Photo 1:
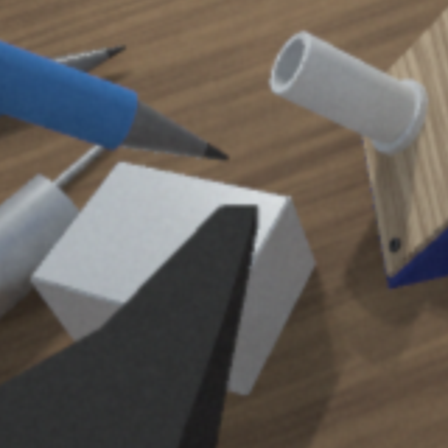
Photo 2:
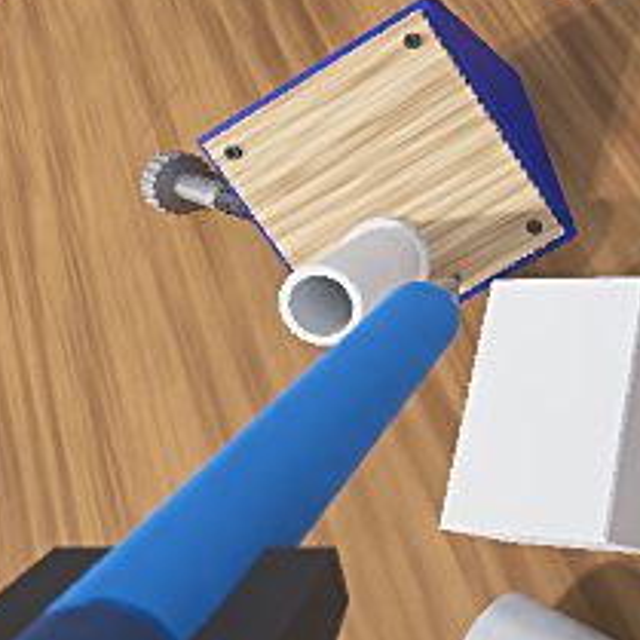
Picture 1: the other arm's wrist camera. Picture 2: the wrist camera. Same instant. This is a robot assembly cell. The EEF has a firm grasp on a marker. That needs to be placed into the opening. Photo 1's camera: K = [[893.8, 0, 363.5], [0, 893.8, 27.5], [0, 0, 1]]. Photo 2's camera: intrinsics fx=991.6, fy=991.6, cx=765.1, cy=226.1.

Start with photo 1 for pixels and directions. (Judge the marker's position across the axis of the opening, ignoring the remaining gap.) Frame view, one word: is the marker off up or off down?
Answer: down
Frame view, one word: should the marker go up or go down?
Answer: up
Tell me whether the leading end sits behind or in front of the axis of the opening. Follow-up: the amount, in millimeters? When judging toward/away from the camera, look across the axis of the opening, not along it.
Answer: in front, 23 mm
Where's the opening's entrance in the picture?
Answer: (289, 62)
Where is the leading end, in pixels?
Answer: (227, 158)
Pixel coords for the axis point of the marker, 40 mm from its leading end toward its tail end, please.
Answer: (62, 99)
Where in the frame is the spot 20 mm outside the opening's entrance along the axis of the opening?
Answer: (224, 30)
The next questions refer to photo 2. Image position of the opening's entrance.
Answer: (320, 306)
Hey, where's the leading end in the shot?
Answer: (457, 277)
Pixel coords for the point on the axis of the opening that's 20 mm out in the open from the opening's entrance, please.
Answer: (276, 336)
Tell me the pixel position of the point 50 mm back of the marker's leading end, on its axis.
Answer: (376, 367)
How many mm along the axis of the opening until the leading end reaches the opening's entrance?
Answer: 14 mm
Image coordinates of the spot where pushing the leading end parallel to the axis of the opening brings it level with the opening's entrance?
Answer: (477, 259)
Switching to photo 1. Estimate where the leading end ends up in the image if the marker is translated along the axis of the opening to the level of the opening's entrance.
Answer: (277, 179)
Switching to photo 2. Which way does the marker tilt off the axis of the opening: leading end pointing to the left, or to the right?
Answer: left
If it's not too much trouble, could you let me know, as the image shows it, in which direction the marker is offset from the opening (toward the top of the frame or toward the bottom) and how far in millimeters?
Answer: Toward the top of the frame, 11 mm
